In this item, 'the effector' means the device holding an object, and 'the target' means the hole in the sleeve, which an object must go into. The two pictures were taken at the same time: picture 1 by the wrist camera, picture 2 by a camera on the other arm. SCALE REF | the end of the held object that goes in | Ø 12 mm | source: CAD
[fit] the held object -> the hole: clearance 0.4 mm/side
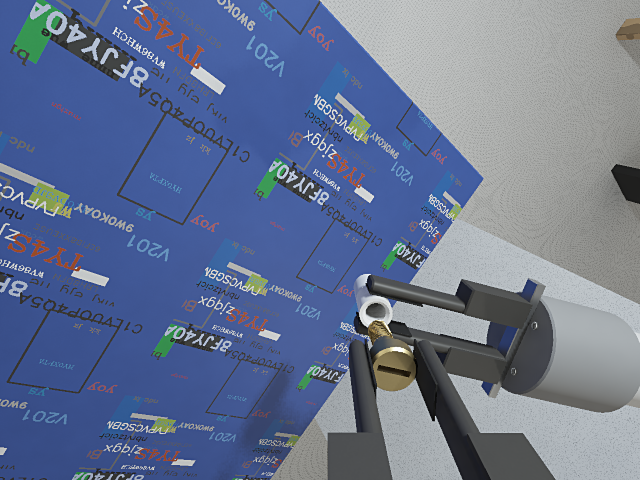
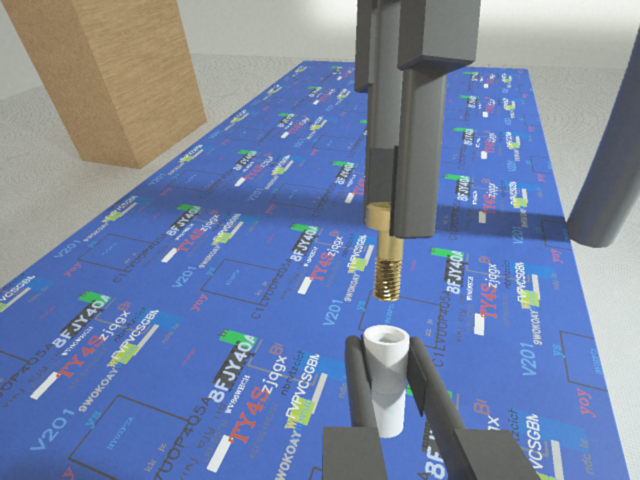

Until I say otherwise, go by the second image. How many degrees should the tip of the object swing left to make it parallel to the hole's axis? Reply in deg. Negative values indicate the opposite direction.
-1

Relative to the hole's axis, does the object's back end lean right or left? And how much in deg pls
Right, 1°
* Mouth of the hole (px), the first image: [376, 314]
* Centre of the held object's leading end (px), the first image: [377, 328]
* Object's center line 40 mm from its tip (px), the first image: [393, 368]
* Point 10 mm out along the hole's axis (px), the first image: [378, 321]
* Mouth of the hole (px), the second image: [386, 334]
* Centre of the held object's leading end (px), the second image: [385, 297]
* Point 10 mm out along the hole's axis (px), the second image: [387, 314]
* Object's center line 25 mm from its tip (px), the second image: [390, 243]
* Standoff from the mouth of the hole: 17.9 mm
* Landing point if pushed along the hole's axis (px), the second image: [383, 333]
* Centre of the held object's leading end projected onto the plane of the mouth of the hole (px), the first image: [373, 315]

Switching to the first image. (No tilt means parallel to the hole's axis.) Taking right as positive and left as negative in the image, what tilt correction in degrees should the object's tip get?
2°
